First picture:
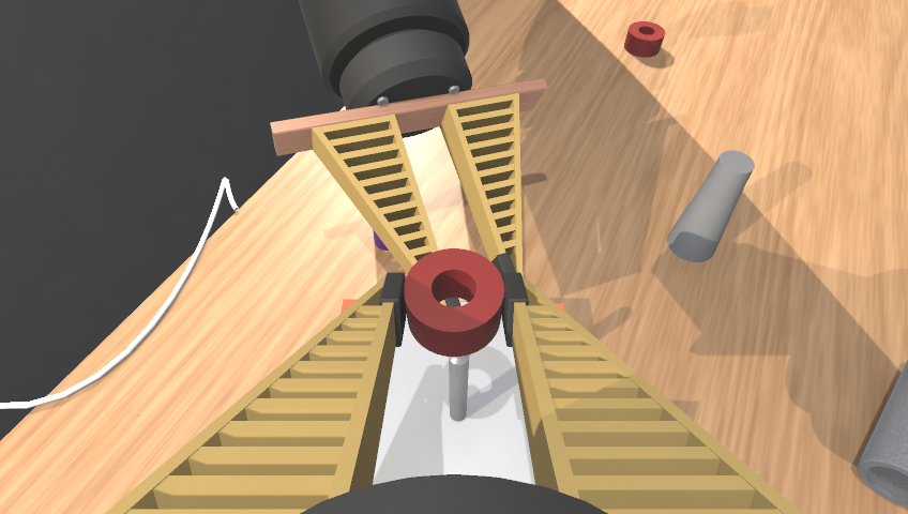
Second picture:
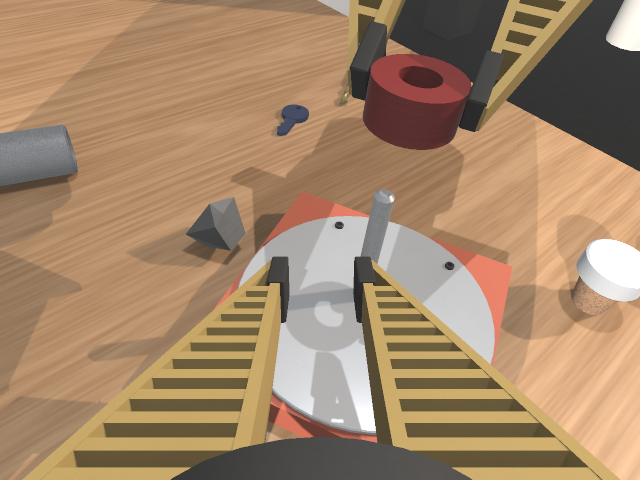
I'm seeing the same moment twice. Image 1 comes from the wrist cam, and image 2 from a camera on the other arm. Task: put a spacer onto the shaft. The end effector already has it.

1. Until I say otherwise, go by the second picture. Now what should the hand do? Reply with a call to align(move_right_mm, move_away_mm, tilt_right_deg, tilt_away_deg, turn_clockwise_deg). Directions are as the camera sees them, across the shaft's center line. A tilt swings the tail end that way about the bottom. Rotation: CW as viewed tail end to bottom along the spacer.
align(-1.9, -1.1, 0, 0, 0)
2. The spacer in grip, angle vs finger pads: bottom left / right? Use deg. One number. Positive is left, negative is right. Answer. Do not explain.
0
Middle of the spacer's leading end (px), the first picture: (454, 315)
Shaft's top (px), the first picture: (458, 353)
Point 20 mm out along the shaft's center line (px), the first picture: (459, 325)
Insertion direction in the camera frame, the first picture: [0.00, 0.61, 0.79]
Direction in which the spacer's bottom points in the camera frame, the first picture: [0.01, 0.61, 0.79]
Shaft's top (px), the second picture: (385, 193)
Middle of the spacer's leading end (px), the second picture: (408, 122)
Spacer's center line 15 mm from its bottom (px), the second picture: (420, 78)
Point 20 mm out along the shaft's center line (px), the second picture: (396, 147)
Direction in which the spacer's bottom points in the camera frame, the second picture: [-0.10, 0.69, 0.72]
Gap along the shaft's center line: 29 mm
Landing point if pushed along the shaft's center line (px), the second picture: (391, 192)
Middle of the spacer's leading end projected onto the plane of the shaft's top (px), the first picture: (454, 356)
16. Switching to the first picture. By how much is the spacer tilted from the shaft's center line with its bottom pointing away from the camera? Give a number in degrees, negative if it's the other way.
0
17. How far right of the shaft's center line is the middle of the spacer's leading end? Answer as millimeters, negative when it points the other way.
-2
